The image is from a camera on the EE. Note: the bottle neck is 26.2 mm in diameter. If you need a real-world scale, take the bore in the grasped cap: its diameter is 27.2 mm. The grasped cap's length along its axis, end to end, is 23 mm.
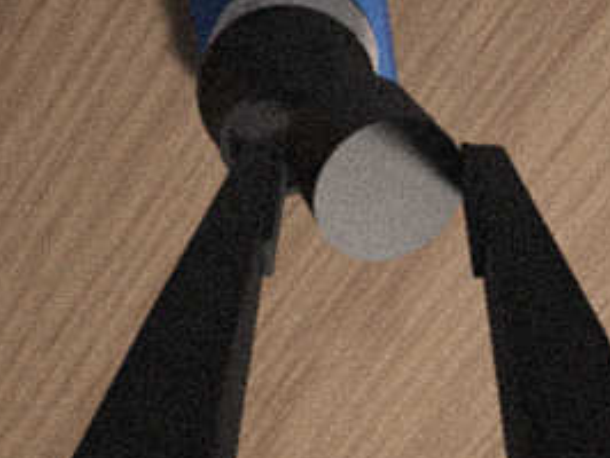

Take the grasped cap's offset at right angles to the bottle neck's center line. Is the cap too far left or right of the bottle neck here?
right

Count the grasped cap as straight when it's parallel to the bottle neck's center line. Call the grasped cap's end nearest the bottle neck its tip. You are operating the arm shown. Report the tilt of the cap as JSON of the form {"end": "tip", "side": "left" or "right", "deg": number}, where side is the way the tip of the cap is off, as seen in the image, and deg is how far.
{"end": "tip", "side": "left", "deg": 19}

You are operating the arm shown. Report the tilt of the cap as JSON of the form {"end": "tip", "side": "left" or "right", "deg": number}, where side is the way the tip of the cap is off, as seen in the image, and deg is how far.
{"end": "tip", "side": "left", "deg": 19}

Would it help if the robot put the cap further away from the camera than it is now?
Yes

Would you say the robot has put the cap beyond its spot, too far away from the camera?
No
